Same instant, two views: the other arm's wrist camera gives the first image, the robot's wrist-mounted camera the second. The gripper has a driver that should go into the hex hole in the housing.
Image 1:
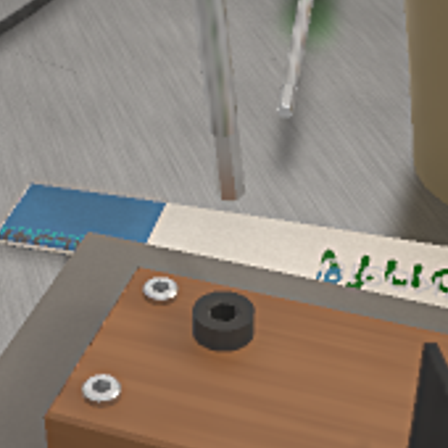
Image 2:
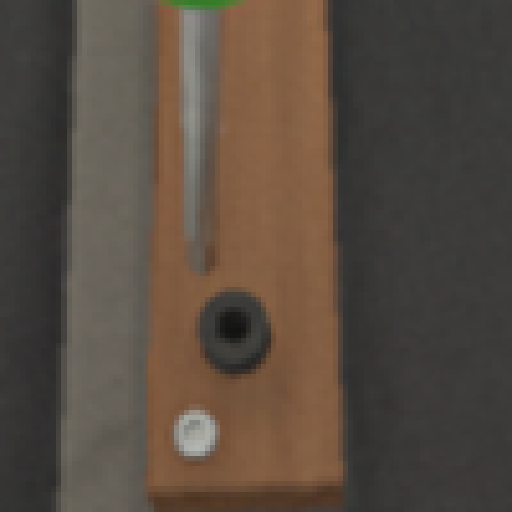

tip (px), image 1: (230, 193)
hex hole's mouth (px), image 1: (223, 310)
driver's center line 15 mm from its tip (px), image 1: (219, 92)
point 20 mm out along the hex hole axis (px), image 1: (227, 180)
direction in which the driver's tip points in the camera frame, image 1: [0.13, 0.70, 0.71]
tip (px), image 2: (202, 260)
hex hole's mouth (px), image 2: (232, 325)
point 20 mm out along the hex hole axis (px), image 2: (210, 251)
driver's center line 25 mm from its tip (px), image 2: (202, 172)
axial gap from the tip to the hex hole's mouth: 17.4 mm
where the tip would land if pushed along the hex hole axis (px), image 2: (222, 324)
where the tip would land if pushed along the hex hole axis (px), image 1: (227, 305)
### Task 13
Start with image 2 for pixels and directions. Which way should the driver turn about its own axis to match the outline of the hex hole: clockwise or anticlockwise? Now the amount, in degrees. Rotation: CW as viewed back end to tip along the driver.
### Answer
Hard to tell from this view: somewhere between 22.0° clockwise and 13.0° anticlockwise. I'd look again from closer, or from another side.
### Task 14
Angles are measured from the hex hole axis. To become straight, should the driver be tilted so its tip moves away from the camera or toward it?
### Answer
It should be tilted so its tip moves toward the camera.
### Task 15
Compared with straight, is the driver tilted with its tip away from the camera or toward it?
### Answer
It's tilted with its tip away from the camera.
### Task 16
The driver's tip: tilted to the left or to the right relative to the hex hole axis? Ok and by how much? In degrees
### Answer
5.9° left
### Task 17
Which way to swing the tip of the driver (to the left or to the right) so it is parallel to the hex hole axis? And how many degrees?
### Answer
5.9° right
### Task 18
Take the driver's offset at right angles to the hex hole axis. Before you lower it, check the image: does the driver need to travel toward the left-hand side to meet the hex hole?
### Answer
No
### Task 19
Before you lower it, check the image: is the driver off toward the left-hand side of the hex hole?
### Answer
Yes
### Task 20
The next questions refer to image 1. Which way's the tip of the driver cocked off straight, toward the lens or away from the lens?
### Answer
Away
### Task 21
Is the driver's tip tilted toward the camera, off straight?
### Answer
No.
